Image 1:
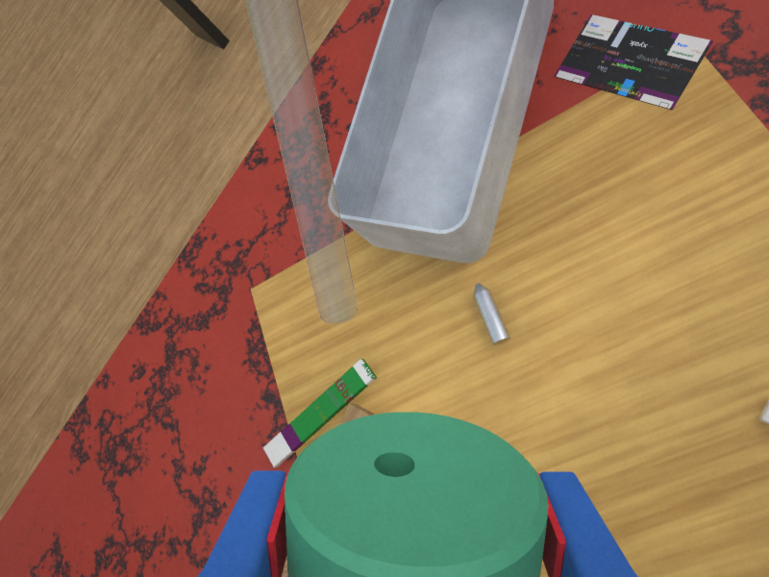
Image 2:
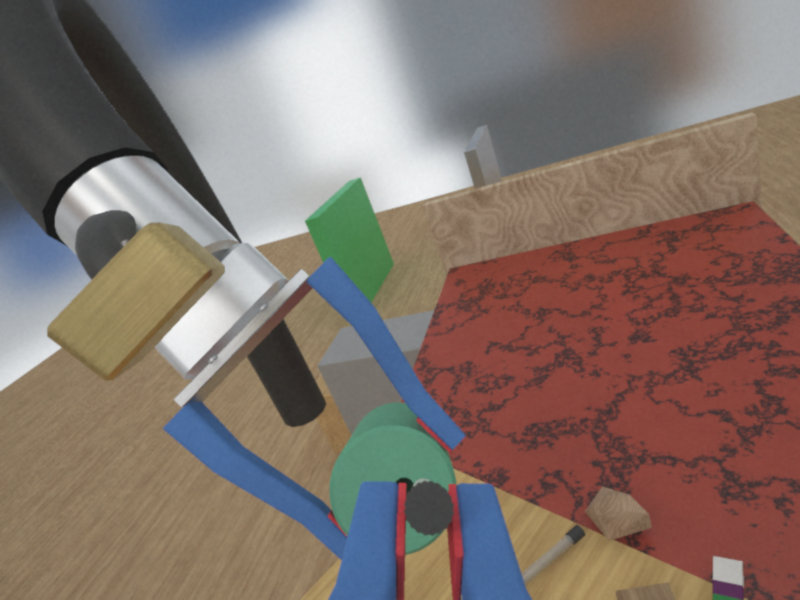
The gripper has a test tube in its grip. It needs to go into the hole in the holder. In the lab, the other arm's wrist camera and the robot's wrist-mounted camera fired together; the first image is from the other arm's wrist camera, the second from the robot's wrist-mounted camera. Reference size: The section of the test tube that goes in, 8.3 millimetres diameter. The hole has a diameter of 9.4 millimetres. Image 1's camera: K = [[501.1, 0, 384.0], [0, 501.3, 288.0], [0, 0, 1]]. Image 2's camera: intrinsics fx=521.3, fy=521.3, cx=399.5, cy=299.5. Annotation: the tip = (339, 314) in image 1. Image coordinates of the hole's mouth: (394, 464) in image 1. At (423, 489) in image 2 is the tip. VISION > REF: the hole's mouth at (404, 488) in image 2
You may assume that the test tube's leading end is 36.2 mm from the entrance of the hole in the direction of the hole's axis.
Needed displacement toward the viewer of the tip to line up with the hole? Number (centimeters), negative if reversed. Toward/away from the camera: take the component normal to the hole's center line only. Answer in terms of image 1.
0.0

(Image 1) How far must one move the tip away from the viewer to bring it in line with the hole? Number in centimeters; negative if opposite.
0.0

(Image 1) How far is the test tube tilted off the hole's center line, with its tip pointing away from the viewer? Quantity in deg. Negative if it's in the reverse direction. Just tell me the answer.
9

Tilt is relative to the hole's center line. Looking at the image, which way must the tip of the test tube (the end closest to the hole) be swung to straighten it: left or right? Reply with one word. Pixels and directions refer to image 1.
left

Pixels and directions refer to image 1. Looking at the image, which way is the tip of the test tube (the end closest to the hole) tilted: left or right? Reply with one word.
right

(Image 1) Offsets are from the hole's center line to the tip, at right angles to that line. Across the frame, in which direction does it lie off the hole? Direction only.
left

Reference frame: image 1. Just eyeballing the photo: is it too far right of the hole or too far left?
It's too far left.

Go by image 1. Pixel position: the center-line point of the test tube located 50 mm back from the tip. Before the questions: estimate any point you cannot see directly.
(283, 54)

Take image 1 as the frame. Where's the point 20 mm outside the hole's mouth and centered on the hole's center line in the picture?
(396, 384)

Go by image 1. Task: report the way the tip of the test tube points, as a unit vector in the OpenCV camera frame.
[0.15, 0.90, 0.42]

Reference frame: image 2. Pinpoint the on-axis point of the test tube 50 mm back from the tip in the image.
(425, 496)

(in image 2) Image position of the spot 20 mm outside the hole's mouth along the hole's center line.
(403, 502)

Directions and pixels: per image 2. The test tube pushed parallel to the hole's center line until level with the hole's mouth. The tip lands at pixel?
(421, 466)

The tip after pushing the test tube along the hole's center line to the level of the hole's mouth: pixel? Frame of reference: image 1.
(340, 465)
